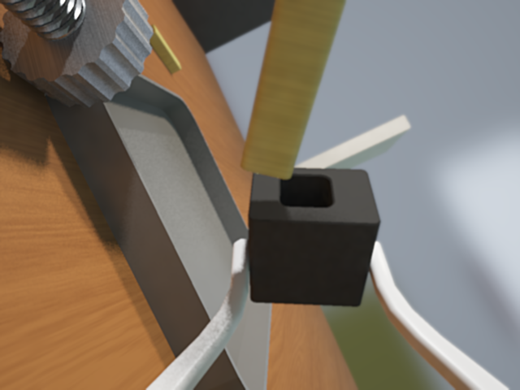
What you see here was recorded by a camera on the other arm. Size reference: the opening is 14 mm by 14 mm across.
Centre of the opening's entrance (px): (305, 189)
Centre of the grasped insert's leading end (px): (266, 161)
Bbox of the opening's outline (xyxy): [279, 174, 334, 207]
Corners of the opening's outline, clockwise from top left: (280, 174), (329, 175), (334, 207), (279, 205)
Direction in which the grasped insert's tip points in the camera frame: [-0.21, 0.77, 0.60]
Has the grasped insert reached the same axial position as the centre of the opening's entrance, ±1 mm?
No
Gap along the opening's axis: 12.0 mm
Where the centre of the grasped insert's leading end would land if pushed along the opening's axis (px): (266, 200)
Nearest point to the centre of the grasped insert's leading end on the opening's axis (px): (309, 151)
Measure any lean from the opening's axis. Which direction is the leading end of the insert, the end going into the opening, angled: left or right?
left
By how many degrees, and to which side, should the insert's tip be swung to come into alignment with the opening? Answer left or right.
11.9 degrees, right
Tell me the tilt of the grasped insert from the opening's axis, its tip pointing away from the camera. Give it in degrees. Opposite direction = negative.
-1.0
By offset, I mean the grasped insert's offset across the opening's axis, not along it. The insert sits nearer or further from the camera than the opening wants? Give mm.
Nearer, 5.2 mm.
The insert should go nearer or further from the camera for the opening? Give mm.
Further, 5.2 mm.
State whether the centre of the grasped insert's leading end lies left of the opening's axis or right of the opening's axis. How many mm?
Left, 10.3 mm
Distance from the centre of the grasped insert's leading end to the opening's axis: 11.5 mm
